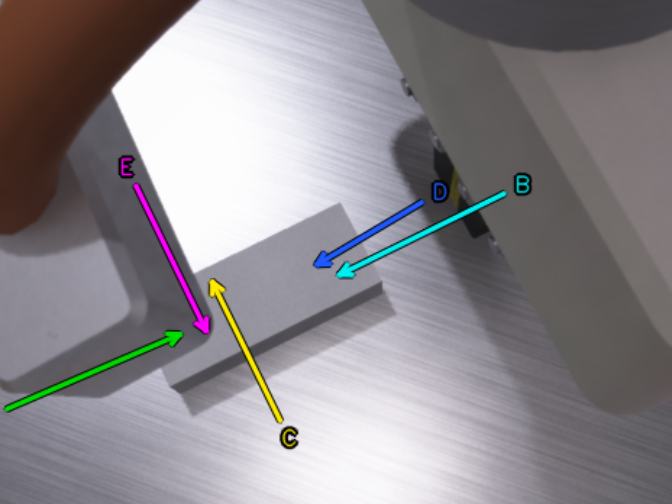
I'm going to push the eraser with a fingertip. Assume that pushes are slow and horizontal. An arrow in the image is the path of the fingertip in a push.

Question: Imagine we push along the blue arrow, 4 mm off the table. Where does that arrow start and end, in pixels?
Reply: From [421, 202] to [317, 264]

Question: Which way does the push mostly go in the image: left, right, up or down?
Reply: left

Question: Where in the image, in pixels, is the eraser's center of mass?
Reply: [259, 298]

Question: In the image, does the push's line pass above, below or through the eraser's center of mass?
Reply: Through it

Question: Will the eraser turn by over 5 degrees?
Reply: No
